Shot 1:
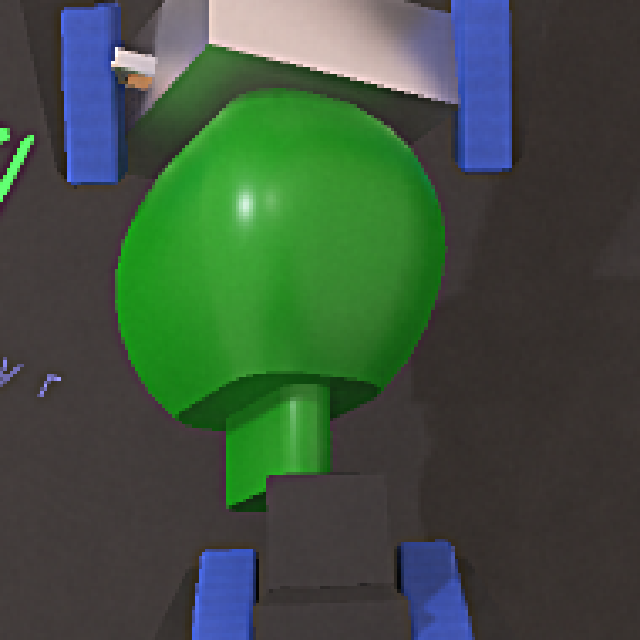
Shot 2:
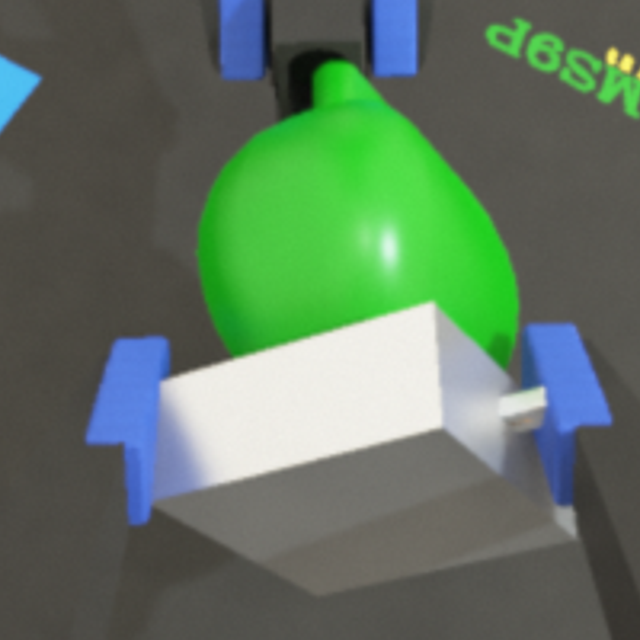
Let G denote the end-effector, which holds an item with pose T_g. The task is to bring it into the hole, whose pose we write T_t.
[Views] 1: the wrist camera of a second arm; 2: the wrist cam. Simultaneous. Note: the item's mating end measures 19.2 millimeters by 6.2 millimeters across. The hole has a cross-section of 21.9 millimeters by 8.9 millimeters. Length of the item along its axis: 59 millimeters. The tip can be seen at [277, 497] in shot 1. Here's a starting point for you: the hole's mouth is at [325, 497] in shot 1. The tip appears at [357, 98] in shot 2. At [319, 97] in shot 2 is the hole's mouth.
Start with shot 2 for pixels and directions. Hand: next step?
Roll the item 28.7° clockwise, as seen from its rear end. Shift the item 5.4 mm left. Then push it straight in.
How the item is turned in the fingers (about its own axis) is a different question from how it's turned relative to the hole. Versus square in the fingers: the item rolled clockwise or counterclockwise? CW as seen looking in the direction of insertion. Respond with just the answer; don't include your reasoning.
counterclockwise
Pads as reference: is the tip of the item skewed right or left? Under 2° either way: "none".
none
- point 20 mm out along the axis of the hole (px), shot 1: [319, 329]
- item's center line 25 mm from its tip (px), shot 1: [274, 289]
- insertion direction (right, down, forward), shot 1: [0.04, 0.89, -0.45]
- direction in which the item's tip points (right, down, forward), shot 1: [0.03, 0.90, -0.44]
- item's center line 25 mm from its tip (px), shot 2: [363, 252]
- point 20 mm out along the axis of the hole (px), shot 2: [321, 218]
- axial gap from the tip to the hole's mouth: 0.2 mm
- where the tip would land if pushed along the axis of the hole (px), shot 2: [357, 97]
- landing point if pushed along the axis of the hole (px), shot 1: [277, 499]
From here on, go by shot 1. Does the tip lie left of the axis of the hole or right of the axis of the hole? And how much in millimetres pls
left, 5.4 mm
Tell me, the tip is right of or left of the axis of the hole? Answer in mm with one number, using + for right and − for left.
-5.4
